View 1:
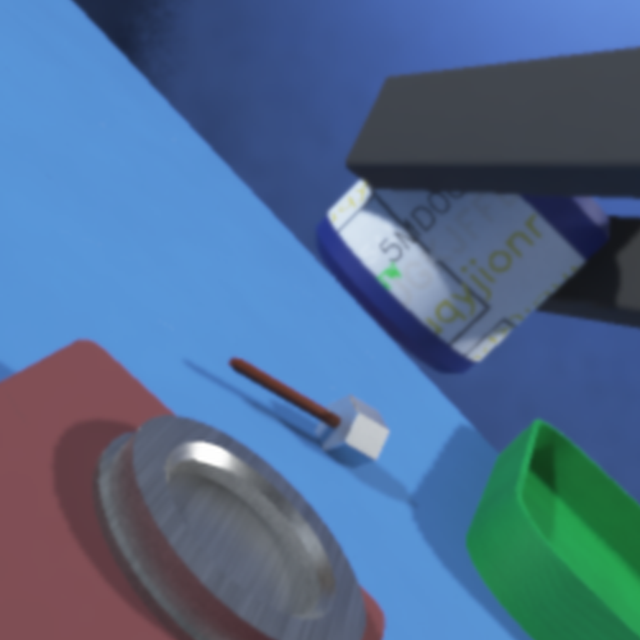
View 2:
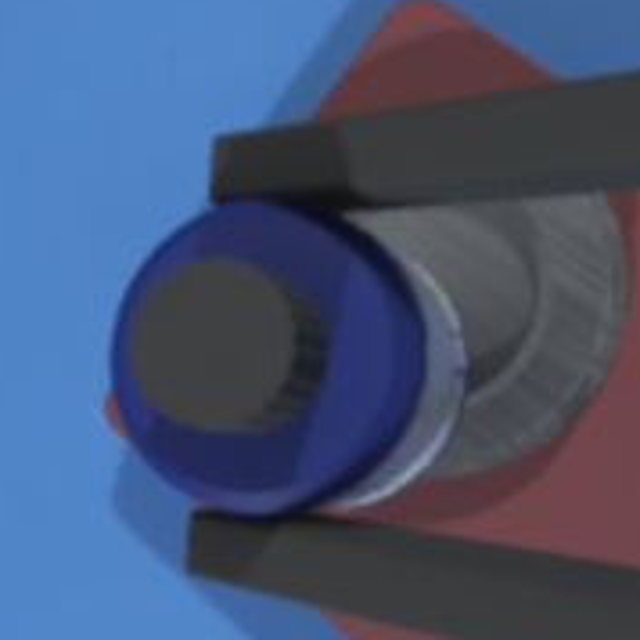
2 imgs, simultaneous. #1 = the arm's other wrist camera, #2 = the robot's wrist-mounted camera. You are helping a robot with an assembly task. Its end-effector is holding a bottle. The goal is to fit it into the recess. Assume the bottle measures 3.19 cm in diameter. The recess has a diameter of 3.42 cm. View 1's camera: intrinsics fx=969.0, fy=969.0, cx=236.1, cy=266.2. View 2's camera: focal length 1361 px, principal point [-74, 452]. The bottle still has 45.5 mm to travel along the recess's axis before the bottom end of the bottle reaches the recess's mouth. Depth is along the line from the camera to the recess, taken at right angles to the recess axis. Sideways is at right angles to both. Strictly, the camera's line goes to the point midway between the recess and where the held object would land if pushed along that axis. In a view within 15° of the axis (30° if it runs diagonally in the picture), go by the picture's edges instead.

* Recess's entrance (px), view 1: [252, 525]
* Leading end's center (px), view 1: [381, 306]
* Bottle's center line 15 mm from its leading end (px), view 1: [451, 237]
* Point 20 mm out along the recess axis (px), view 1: [328, 446]
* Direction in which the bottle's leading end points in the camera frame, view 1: [-0.67, 0.70, 0.23]
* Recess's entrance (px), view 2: [413, 292]
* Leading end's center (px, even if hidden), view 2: [331, 375]
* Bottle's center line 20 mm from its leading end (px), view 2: [284, 362]
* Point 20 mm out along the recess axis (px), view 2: [383, 283]
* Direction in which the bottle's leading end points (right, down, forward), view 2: [0.51, 0.02, 0.86]
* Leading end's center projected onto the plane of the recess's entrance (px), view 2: [410, 376]
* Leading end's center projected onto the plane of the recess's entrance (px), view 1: [198, 502]

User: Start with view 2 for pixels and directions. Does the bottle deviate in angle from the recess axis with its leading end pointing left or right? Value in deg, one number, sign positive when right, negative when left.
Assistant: -0.2

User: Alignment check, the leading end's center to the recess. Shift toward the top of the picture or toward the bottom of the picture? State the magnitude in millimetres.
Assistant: 12.5 mm up

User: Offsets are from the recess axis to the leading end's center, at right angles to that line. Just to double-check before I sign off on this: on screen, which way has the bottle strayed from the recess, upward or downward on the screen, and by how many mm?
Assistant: Downward, 12.5 mm

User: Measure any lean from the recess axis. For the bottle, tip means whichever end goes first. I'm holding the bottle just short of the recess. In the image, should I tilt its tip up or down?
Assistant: Up

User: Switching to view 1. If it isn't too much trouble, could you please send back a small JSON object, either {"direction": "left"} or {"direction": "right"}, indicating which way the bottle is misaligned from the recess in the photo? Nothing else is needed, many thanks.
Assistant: {"direction": "left"}

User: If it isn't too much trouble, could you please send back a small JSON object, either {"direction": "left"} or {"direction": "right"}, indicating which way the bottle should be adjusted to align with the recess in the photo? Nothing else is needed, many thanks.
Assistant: {"direction": "right"}
